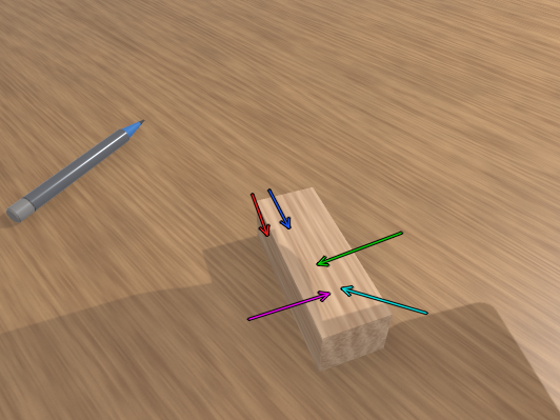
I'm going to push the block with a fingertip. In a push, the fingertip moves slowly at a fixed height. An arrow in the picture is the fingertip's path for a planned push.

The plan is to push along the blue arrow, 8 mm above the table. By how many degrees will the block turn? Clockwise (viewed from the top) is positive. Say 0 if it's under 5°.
0
